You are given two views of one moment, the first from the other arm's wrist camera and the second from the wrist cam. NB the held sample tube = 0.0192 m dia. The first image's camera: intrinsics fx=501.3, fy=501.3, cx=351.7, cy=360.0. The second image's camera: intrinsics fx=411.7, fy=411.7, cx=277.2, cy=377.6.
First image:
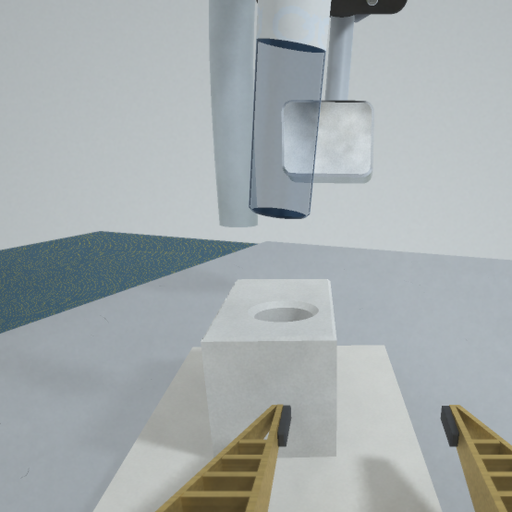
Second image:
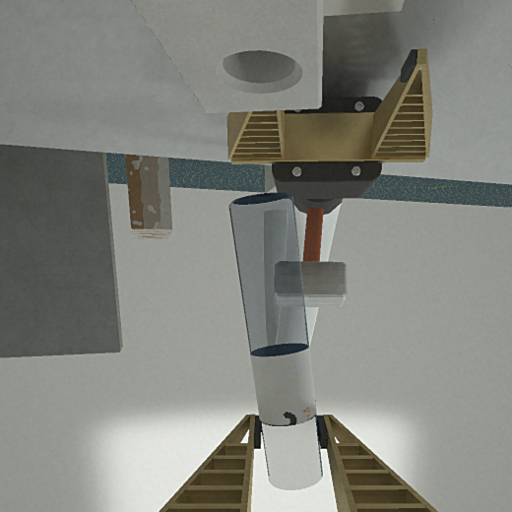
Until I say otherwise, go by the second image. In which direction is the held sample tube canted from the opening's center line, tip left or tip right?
left
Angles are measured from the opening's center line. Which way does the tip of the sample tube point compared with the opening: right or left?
Left
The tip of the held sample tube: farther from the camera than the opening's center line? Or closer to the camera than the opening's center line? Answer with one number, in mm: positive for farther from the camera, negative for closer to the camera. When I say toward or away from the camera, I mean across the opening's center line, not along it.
0.0
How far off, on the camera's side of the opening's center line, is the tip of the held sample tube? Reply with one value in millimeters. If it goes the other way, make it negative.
0.0
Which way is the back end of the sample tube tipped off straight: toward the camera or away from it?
The back end is tipped away from the camera.
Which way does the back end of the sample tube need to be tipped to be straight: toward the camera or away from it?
The back end needs to be tipped toward the camera.
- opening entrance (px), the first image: [283, 310]
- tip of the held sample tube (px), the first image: [279, 213]
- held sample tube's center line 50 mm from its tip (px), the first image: [292, 26]
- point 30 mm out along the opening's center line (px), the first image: [279, 220]
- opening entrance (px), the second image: [259, 74]
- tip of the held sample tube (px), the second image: [260, 198]
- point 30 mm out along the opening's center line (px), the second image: [260, 190]
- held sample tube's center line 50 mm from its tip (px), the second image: [281, 363]
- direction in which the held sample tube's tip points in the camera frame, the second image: [-0.12, -0.96, -0.26]
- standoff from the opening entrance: 32.2 mm
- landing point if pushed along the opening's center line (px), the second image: [259, 74]
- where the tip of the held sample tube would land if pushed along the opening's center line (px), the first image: [283, 310]
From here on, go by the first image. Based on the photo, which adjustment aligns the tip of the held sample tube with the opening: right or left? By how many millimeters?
0.0 mm
